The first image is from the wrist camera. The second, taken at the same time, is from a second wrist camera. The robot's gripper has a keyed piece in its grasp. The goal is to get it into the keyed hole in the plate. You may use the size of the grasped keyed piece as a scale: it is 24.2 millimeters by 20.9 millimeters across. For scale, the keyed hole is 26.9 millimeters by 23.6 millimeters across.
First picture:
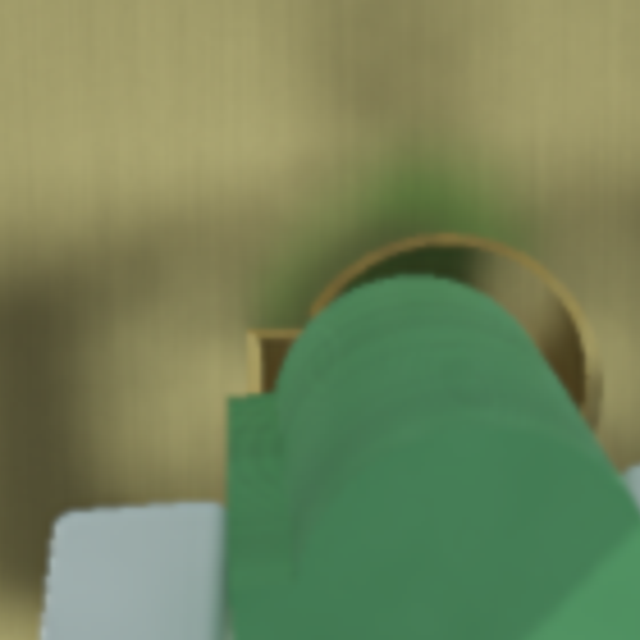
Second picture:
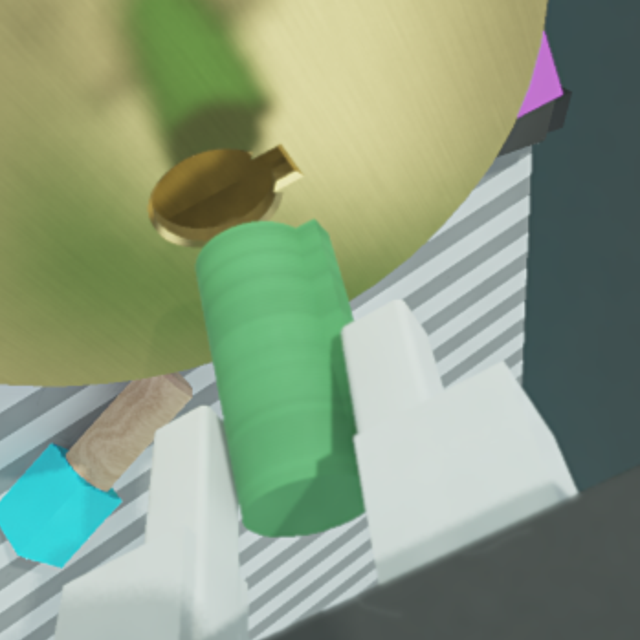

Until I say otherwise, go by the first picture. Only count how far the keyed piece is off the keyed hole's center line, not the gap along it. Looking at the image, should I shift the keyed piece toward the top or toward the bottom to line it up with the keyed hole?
Shift it toward the bottom of the image.
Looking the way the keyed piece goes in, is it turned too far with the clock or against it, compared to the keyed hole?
Against it
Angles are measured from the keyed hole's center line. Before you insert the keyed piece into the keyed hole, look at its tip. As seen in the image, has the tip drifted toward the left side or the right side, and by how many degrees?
The left side, 4 degrees
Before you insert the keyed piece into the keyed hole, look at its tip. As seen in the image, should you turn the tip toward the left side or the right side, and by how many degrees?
The right side, 4 degrees
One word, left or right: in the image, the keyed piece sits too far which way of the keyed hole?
left
